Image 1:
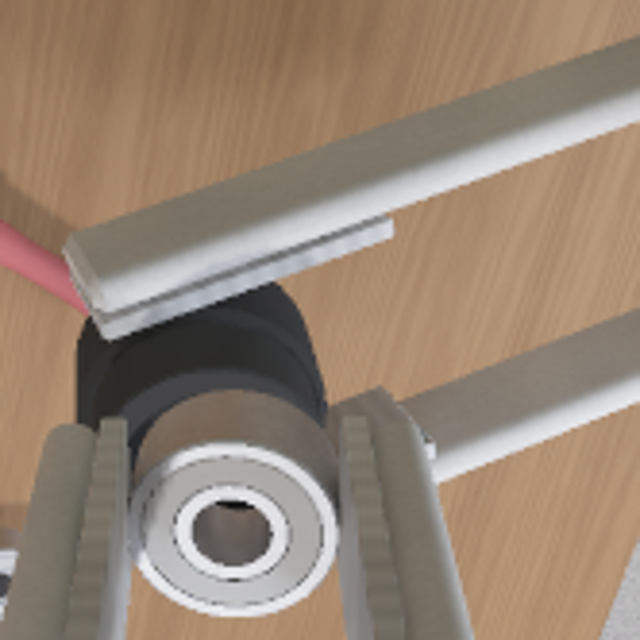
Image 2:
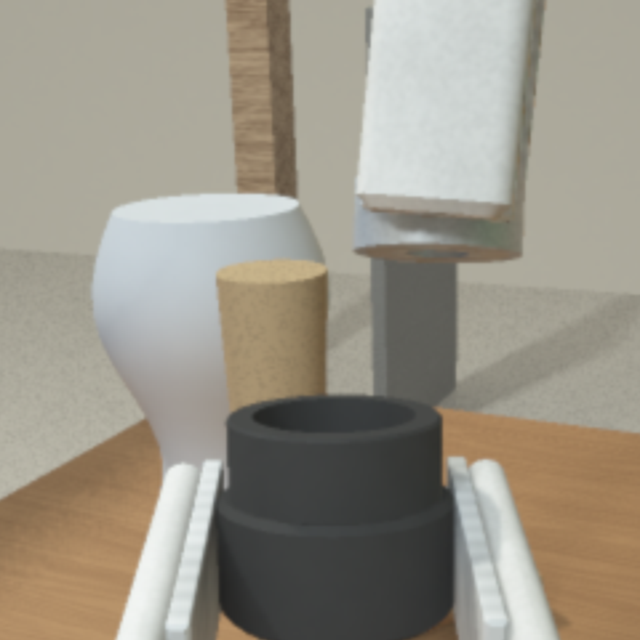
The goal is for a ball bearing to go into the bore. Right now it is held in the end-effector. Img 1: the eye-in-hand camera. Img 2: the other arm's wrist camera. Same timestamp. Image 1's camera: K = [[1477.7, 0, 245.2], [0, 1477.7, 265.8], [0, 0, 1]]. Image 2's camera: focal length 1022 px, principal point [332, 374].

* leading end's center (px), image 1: [238, 478]
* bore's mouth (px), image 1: [210, 470]
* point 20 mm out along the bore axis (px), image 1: [229, 589]
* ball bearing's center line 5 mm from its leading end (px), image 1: [234, 509]
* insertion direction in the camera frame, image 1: [-0.11, -0.45, 0.89]
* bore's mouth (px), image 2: [334, 414]
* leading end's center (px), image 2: [436, 254]
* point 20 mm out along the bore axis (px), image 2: [331, 246]
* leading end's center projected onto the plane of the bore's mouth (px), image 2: [436, 419]
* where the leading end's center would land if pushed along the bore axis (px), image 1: [218, 372]
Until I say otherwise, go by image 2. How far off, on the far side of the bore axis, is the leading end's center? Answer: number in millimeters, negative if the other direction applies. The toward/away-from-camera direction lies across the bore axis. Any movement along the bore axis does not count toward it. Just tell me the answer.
-3.0
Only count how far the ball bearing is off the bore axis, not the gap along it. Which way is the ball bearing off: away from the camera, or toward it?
toward
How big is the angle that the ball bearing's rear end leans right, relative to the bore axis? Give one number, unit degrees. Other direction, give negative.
+2
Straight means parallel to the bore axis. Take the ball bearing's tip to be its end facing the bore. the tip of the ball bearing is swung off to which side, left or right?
left
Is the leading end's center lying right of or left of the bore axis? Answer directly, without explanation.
right
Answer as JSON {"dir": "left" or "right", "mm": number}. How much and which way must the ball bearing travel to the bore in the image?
{"dir": "left", "mm": 12.0}
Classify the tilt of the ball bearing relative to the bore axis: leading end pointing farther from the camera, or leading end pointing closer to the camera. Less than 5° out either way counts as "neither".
closer
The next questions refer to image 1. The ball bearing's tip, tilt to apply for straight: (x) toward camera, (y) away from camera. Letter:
x
